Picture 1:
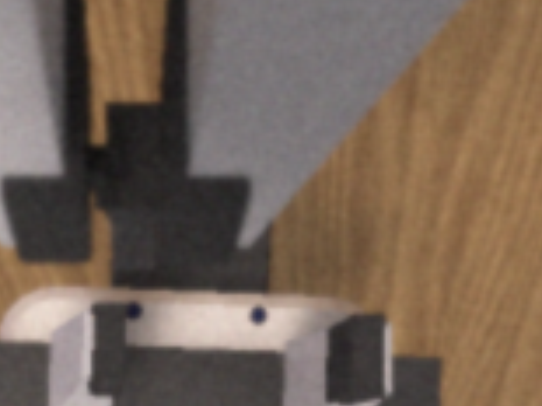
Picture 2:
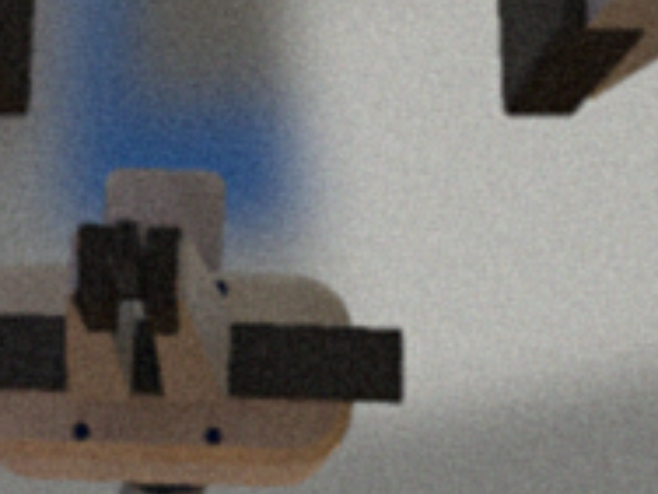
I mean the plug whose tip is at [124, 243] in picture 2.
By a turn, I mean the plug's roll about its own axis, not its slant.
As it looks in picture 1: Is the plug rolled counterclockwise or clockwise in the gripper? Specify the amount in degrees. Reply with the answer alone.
0°
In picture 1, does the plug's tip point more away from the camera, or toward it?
Away
